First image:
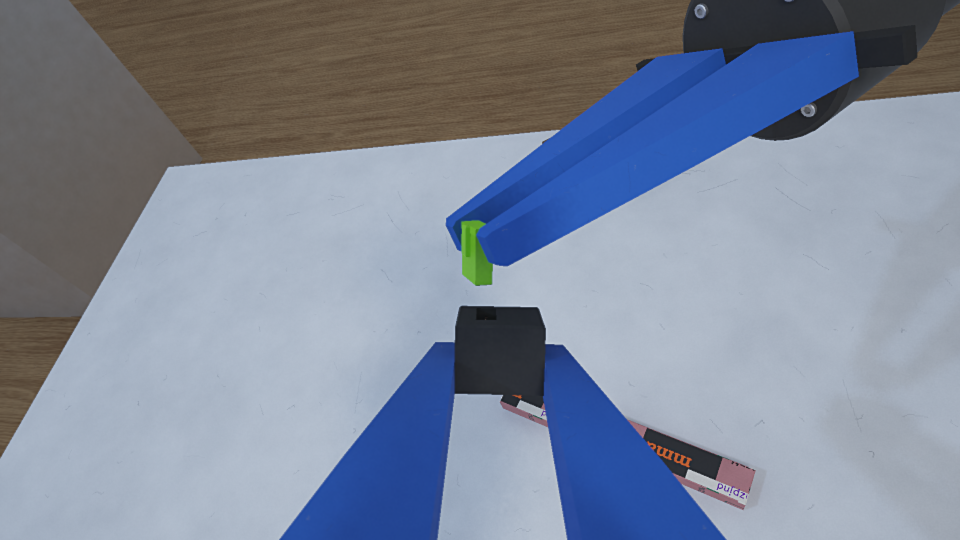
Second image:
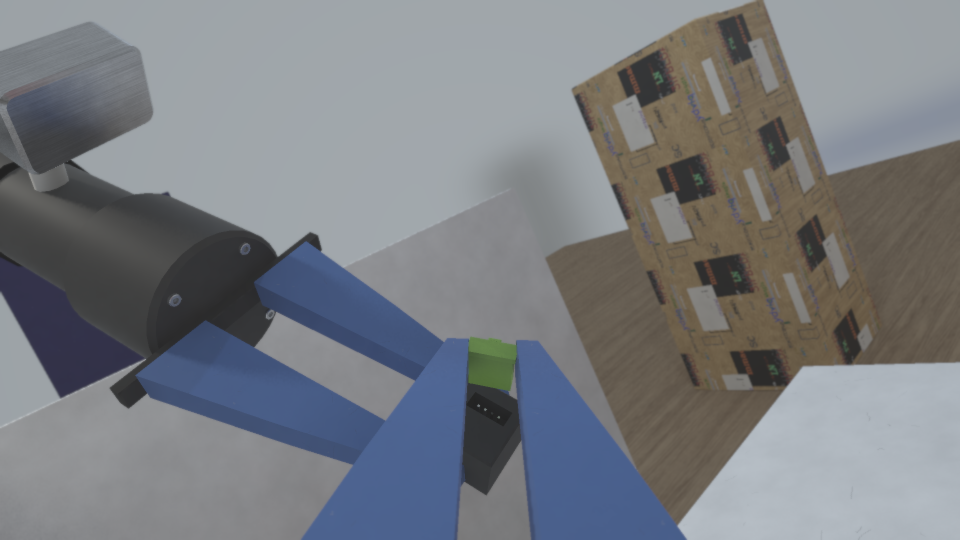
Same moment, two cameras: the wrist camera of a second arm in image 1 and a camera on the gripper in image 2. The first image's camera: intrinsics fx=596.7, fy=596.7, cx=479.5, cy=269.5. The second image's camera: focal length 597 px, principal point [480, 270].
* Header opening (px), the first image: [486, 313]
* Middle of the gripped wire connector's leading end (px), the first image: [476, 280]
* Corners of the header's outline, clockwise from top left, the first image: [476, 308], [495, 308], [496, 320], [475, 319]
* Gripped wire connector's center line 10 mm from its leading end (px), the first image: [477, 245]
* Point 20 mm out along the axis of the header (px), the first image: [487, 245]
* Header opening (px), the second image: [489, 408]
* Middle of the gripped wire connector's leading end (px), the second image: [490, 381]
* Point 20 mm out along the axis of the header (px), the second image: [494, 372]
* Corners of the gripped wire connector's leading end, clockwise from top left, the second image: [472, 370], [513, 378], [510, 391], [468, 383]
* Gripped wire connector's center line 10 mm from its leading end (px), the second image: [491, 360]
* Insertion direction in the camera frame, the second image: [-0.07, 0.70, 0.71]
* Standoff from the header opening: 10.3 mm
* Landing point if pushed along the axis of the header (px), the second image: [488, 399]
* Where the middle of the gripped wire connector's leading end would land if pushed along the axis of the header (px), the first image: [476, 315]
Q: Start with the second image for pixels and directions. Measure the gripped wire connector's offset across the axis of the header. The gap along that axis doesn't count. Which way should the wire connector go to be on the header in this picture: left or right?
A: right
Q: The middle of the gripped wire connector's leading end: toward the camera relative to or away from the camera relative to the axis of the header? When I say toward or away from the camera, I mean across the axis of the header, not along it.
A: Away
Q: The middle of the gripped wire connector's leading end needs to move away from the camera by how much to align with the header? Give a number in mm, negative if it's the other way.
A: -3.4
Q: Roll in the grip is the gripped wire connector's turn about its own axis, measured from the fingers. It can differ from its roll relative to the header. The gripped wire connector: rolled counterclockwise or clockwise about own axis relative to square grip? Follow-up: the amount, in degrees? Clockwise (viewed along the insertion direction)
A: Clockwise, 11.5°
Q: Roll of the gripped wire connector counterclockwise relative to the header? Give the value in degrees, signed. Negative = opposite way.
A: 18.8
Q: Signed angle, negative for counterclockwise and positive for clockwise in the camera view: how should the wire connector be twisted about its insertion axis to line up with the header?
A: 18.8°
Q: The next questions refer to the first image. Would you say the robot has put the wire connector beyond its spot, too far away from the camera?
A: No
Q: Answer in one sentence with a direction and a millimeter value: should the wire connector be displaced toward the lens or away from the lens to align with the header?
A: It should be displaced 2.0 mm away from the lens.
